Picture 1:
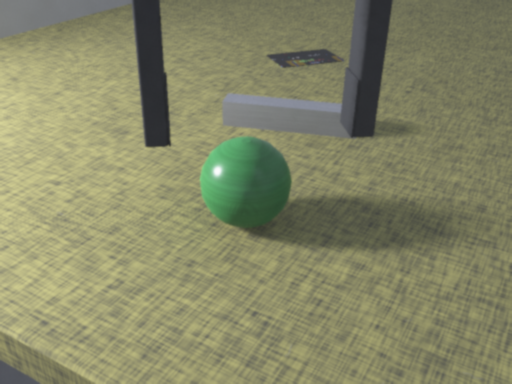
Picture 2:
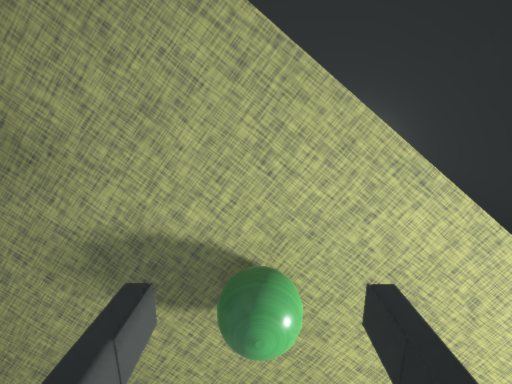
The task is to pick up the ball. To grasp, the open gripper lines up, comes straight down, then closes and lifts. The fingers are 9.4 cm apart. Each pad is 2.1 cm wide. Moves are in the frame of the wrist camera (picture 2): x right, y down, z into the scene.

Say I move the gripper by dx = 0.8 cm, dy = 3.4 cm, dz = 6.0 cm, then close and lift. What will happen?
It's held firmly, and lifts cleanly.

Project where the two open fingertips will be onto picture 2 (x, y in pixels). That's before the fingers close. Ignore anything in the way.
[200, 316] and [339, 316]

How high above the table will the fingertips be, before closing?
3.7 cm
